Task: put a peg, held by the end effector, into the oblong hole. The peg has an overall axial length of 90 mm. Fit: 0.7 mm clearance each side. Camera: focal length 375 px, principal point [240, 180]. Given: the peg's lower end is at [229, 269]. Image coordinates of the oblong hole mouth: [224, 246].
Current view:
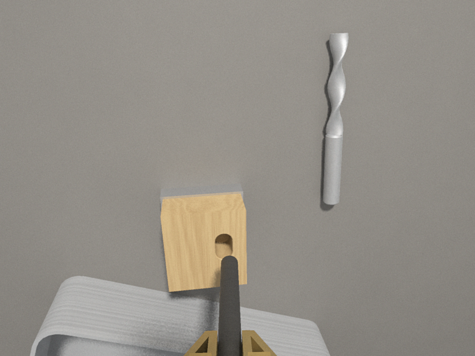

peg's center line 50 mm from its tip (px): [229, 333]
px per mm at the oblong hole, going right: 1.7
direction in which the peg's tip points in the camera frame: [-0.03, -0.30, 0.95]
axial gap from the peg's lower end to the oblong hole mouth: 27.5 mm
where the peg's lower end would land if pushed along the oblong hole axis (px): [224, 241]
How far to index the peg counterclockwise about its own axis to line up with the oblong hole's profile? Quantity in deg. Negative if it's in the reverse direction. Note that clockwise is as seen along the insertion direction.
2
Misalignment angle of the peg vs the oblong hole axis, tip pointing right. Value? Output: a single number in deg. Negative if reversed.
5
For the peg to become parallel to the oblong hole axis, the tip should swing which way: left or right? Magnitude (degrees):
left, 5°
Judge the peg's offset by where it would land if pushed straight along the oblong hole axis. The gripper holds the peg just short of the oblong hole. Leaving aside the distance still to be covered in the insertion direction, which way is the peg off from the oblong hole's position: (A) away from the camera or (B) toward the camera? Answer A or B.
B
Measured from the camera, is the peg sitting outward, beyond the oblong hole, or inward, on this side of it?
Inward
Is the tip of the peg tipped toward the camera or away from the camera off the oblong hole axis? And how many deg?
away, 7°
